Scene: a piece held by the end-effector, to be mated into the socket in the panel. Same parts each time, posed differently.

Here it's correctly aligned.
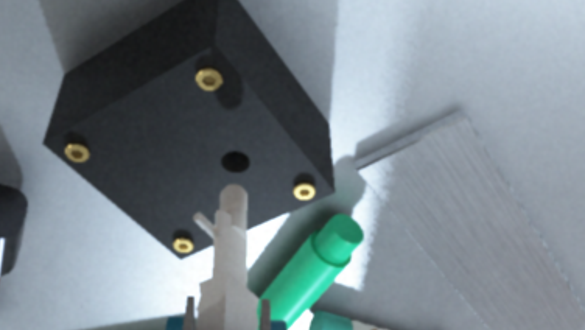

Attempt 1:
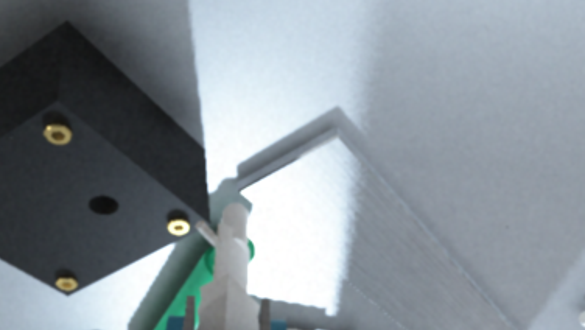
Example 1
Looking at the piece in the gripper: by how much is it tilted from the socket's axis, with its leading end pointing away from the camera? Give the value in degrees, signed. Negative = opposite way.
+11.1
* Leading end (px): (235, 211)
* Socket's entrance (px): (103, 205)
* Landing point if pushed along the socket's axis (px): (234, 194)

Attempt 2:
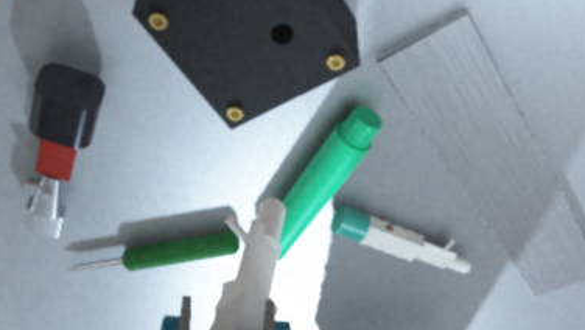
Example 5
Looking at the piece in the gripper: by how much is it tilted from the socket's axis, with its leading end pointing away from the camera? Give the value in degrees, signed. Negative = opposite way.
+4.0
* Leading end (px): (273, 205)
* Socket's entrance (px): (282, 34)
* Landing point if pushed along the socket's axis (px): (280, 35)

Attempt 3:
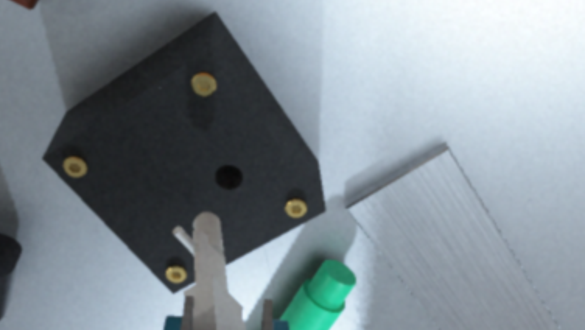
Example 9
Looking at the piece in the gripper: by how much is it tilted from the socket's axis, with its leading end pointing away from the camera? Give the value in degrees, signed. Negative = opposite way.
-1.1
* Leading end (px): (206, 220)
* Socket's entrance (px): (228, 177)
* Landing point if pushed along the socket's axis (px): (209, 195)

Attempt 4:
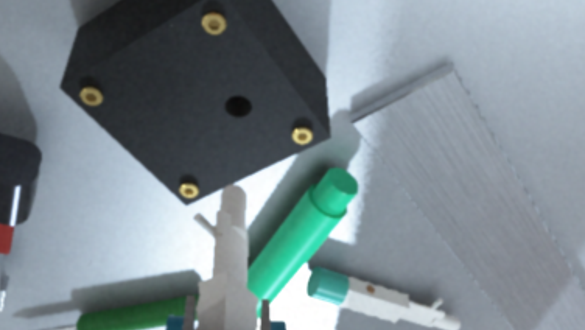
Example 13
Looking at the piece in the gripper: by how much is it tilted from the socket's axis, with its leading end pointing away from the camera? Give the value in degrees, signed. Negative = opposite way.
0.0
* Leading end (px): (234, 191)
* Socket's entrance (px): (238, 106)
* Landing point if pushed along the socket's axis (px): (238, 107)
